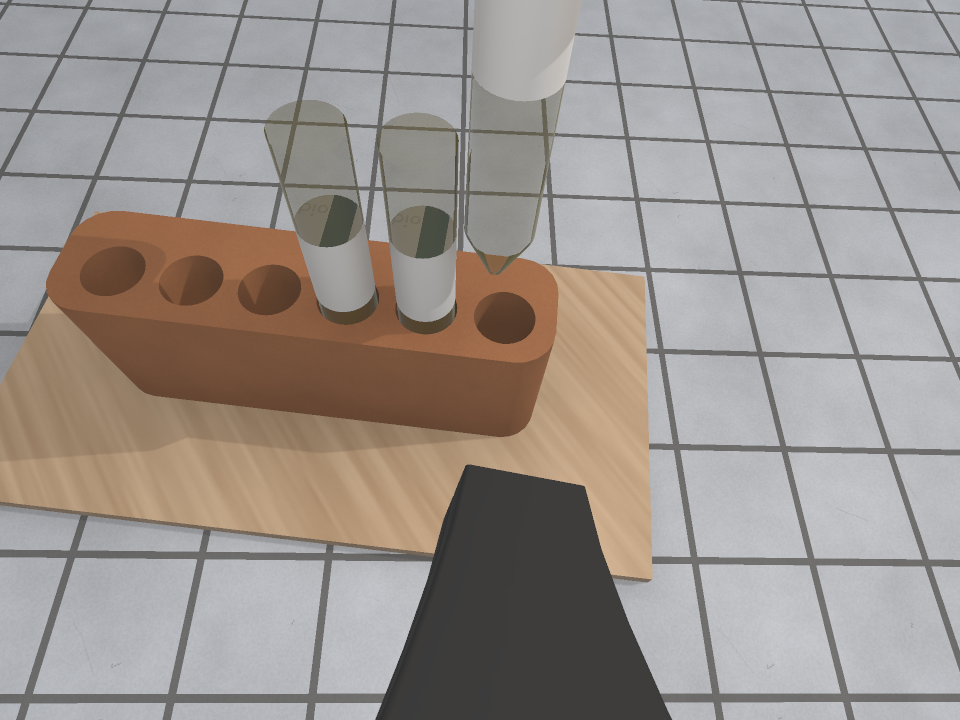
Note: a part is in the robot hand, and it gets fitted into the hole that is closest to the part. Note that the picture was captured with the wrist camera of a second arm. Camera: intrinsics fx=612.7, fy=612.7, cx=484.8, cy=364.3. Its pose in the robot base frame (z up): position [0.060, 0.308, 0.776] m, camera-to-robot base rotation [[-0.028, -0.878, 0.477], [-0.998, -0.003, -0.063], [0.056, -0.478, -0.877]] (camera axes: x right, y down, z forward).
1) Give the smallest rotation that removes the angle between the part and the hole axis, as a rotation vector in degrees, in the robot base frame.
[0, -1, 0]
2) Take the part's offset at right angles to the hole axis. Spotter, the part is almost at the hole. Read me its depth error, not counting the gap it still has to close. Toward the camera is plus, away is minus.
+2 mm
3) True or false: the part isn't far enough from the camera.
True
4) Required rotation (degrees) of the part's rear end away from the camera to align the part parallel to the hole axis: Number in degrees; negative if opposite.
-1
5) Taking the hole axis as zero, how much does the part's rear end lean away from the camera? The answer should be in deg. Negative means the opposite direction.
+1
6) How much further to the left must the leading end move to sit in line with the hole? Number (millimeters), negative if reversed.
-4
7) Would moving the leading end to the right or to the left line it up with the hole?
right
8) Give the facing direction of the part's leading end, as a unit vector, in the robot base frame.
[-0.01, 0.01, -1.00]
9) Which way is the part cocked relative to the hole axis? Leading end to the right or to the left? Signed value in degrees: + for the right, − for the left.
0
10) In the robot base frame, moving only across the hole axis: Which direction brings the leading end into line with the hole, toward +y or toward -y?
-y
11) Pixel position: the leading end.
(495, 268)
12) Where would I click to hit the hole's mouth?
(504, 317)
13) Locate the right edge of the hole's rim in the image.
(535, 321)
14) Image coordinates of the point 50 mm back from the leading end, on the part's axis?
(516, 94)
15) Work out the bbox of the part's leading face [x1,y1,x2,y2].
[486, 262, 503, 275]
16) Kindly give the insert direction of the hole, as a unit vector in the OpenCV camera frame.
[-0.06, 0.48, 0.88]
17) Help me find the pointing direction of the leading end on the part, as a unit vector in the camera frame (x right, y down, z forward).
[-0.06, 0.49, 0.87]
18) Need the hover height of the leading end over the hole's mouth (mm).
25 mm
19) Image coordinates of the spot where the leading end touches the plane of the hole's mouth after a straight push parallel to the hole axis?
(488, 322)
